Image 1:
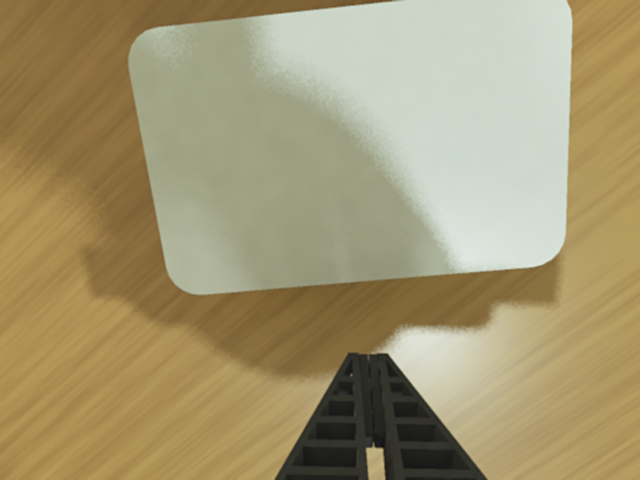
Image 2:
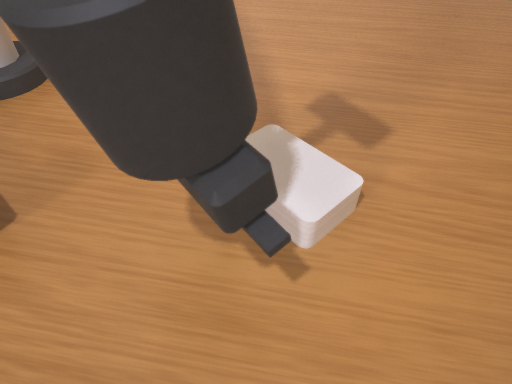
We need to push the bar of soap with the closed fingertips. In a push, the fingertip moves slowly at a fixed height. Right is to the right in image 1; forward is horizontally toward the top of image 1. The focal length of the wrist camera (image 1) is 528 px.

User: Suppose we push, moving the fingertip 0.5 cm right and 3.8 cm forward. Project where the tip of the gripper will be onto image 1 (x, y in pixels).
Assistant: [393, 214]

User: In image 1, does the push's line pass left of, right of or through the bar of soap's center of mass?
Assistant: Right of it

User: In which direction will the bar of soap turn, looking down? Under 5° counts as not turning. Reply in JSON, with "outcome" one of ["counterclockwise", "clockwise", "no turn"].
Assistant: {"outcome": "counterclockwise"}

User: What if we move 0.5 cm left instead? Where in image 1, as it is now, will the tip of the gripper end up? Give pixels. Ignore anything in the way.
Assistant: [348, 359]

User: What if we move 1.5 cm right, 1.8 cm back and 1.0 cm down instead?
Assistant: [417, 400]

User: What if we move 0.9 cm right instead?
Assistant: [404, 359]

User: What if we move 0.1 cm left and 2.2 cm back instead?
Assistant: [362, 434]
